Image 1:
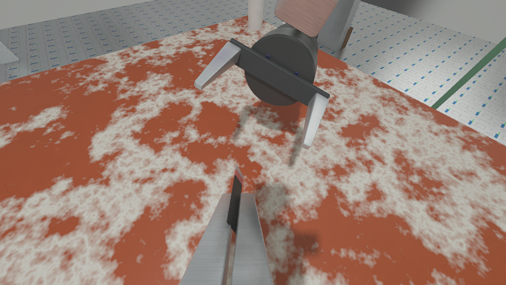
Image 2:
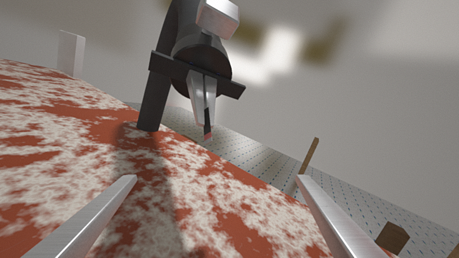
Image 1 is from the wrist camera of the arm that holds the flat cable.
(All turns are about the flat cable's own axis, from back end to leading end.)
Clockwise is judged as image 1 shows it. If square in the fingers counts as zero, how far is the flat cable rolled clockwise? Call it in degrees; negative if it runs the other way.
-27.4
